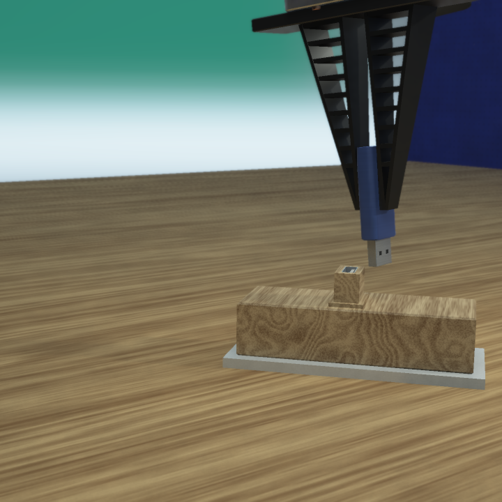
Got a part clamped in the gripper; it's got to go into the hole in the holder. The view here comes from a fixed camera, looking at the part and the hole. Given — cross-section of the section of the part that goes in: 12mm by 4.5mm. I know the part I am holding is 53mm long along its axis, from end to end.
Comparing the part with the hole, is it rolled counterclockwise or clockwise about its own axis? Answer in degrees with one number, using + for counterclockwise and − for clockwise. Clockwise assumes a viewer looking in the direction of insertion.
-28
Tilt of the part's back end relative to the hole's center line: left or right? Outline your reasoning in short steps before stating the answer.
Leading end at (380, 264)
50 mm back along its center line: (373, 151)
If it were straight, that would be at (384, 151)
The difference has a component of 10.4 px left
At about 2.32 px/mm, that's 10.4 / 2.32 = 4.5 mm
Its back end leans asin(4.5 / 50) = 5° that way, so its leading end points right
Final answer: left
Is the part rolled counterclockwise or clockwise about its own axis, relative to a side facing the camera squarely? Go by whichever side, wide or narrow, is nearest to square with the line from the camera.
clockwise
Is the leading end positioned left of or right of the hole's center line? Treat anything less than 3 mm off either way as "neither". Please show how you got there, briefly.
Leading end at (380, 264), hole at (349, 269)
Gap along the axis ≈ 2.2 mm
Pushed straight in, it lands at (380, 269)
Its miss has a component of 30.2 px right
Scale that way ≈ 2.27 px/mm
Offset = 30.2 / 2.27 = 13.3 mm
Final answer: right
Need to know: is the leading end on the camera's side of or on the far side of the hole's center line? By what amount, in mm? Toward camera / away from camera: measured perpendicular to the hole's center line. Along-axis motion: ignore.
Unclear from this view: somewhere between 4.0 mm to the camera's side and 6.0 mm to the far side. A closer look or another angle would help.
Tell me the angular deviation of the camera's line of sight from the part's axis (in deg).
81°
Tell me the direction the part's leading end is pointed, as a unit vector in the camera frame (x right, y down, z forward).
[0.07, 0.99, 0.13]
